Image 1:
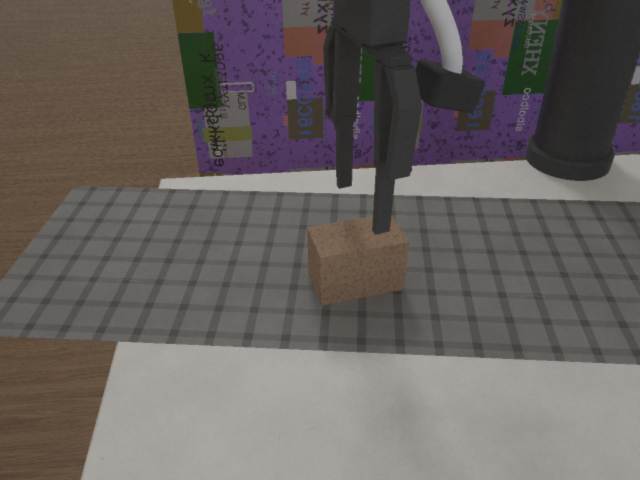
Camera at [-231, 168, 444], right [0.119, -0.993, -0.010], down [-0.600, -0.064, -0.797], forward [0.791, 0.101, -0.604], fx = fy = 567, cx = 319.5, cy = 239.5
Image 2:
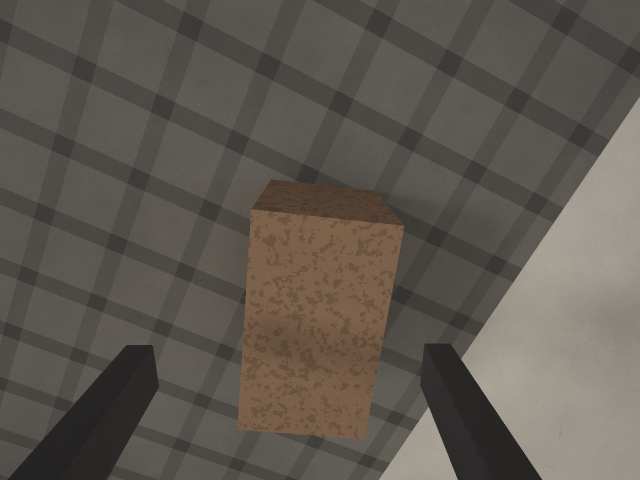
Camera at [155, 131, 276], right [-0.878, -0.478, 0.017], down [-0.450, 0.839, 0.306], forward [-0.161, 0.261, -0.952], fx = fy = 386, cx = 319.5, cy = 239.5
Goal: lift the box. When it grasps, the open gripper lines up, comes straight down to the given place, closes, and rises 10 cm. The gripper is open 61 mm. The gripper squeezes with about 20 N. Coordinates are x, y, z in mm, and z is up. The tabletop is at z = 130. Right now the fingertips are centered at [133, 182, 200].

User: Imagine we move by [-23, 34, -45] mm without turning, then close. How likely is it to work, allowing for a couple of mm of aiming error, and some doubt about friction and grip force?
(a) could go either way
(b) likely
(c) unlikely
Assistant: a
